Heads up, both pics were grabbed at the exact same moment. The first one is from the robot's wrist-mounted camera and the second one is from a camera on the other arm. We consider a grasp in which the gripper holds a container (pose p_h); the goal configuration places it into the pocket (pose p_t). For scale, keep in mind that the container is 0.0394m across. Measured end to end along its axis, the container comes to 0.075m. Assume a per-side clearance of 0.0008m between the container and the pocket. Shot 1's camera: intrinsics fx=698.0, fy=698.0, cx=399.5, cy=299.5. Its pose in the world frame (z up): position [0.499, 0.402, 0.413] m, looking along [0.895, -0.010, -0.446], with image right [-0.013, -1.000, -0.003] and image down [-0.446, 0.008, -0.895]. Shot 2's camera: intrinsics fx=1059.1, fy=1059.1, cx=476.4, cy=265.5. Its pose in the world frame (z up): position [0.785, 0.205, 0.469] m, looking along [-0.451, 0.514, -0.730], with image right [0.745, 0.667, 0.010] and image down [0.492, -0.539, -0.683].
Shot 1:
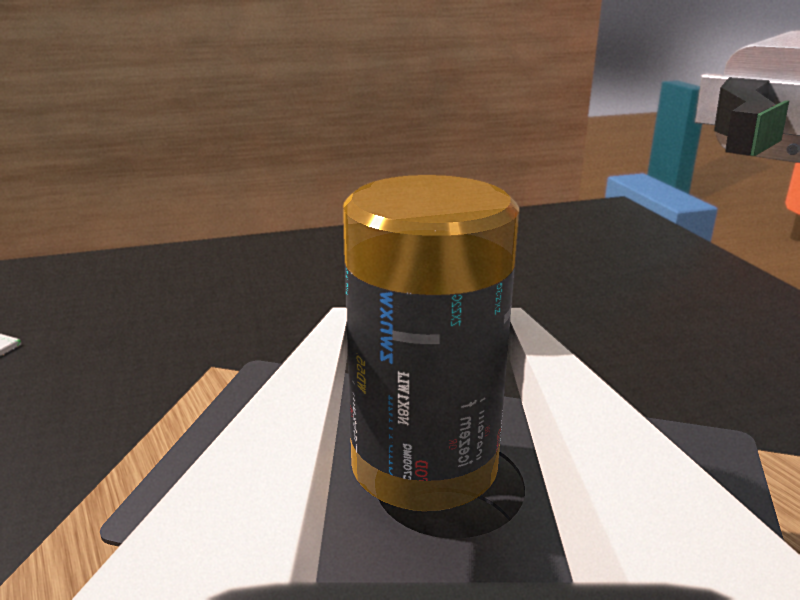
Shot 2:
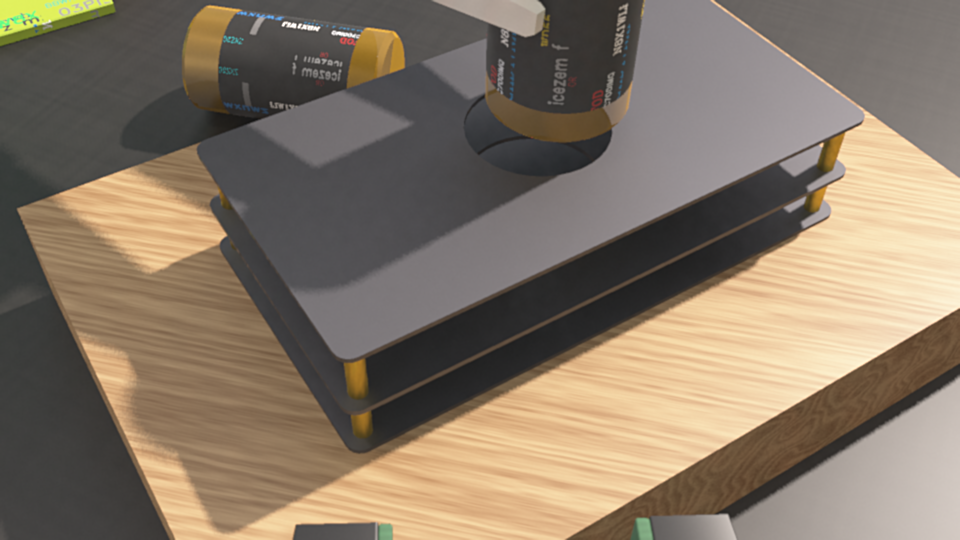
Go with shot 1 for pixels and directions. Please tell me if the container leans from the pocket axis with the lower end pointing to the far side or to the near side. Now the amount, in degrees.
near side, 1°
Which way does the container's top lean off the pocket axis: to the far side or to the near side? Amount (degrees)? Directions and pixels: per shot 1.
far side, 1°
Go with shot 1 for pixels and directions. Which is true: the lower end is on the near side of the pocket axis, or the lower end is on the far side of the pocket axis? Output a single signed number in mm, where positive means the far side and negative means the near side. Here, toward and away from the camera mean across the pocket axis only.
0
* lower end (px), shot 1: [424, 465]
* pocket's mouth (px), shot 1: [449, 482]
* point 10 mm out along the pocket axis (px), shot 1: [450, 453]
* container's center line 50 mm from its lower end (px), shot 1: [428, 298]
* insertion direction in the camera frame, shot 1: [0.00, 0.90, 0.45]
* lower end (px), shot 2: [556, 99]
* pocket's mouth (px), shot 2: [537, 126]
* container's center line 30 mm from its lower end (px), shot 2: [565, 6]
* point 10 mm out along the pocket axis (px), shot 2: [539, 97]
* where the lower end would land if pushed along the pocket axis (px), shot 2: [555, 115]
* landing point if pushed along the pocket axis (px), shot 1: [424, 481]
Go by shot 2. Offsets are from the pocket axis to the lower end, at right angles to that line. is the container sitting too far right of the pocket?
yes
